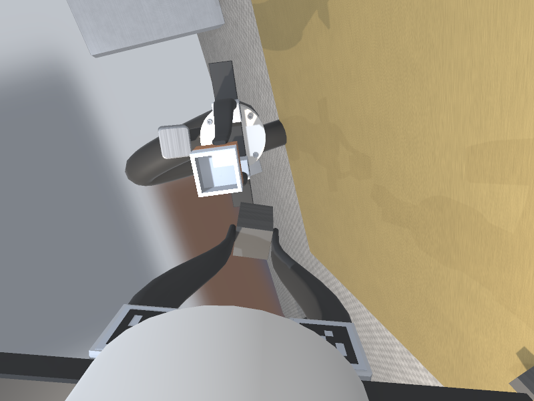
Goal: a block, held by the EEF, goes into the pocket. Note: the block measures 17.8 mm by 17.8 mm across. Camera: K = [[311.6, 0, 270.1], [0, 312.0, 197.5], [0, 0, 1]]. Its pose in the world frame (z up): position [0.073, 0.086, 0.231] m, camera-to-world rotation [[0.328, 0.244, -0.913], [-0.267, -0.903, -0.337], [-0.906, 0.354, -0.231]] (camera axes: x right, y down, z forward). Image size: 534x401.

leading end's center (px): (254, 217)
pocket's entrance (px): (216, 173)
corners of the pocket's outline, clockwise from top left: (194, 157), (231, 152), (237, 188), (201, 193)
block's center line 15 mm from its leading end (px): (253, 233)
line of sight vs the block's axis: 32 degrees
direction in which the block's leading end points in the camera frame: [0.00, -0.48, 0.88]
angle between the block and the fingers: 12 degrees
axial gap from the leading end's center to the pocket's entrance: 2.3 mm
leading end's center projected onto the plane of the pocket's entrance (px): (254, 216)
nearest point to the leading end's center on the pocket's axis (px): (216, 174)
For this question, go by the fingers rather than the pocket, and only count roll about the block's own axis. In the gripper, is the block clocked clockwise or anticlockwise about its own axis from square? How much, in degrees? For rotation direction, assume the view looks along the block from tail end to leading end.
4 degrees clockwise
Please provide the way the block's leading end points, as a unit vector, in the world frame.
[-0.92, 0.13, -0.37]
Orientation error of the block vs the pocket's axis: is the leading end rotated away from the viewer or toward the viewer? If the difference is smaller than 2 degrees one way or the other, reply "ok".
toward
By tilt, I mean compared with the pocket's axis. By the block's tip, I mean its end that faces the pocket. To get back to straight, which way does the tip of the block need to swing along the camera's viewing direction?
Away from the camera
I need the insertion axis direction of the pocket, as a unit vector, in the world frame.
[-0.96, 0.00, -0.28]
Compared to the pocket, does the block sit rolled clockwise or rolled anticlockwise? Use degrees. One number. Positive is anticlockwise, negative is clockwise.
-16
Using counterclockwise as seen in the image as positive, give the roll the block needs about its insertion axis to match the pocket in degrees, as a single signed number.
16
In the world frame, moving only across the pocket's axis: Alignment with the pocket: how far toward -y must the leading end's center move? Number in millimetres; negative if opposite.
-29.8
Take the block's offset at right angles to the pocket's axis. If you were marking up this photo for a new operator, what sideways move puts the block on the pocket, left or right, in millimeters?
Left, 23.9 mm
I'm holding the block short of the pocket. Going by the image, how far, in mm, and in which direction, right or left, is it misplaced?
23.9 mm, right
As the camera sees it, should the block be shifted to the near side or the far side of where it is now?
the near side
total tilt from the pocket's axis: 10 degrees
